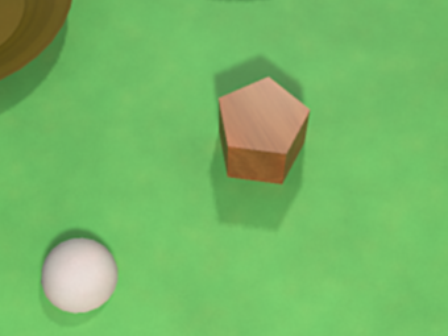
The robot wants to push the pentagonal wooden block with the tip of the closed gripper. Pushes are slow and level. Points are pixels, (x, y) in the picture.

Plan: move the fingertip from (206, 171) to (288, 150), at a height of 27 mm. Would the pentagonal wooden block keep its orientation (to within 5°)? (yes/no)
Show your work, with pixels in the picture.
In the picture, it goes mostly right.
The center of mass is at (261, 133). Projected to the push's height, it's at (261, 123).
The push's line passes below the center of mass.
Pushing right, below the center of mass, turns it counterclockwise.
Answer: no
